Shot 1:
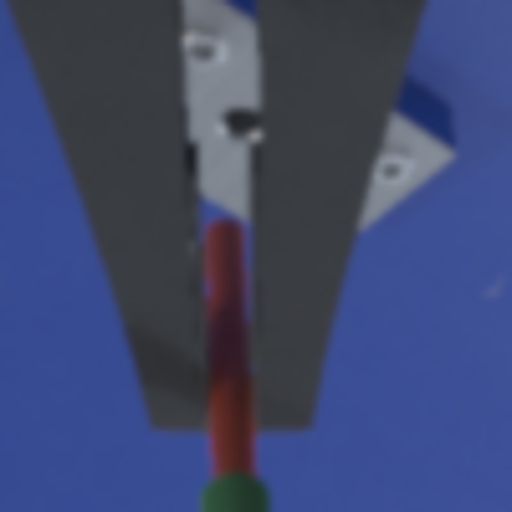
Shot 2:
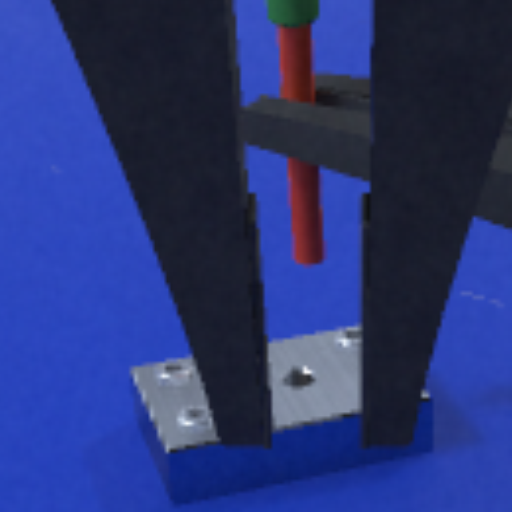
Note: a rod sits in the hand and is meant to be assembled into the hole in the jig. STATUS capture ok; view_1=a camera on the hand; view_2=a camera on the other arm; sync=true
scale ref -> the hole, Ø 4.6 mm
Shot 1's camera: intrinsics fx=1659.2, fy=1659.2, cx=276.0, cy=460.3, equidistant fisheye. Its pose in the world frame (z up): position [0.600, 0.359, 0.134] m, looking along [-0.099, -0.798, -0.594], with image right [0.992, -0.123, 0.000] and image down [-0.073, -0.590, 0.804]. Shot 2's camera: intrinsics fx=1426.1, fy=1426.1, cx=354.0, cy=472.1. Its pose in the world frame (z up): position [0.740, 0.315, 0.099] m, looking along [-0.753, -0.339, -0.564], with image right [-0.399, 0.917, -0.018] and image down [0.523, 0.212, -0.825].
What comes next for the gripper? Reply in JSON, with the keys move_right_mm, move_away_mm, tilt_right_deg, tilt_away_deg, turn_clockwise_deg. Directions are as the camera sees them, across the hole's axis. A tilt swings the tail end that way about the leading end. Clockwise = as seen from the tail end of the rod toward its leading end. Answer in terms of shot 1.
{"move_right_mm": 1.5, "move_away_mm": 1.8, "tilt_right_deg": -3, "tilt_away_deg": 0, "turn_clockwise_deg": 0}
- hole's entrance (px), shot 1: [241, 124]
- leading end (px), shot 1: [225, 231]
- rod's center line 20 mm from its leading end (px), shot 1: [230, 378]
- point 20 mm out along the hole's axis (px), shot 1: [238, 251]
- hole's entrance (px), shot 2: [298, 377]
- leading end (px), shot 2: [309, 257]
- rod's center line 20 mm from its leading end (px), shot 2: [300, 120]
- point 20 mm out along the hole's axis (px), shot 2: [292, 252]
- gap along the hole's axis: 18.9 mm
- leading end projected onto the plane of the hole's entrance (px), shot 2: [314, 376]
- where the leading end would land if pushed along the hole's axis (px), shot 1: [228, 112]
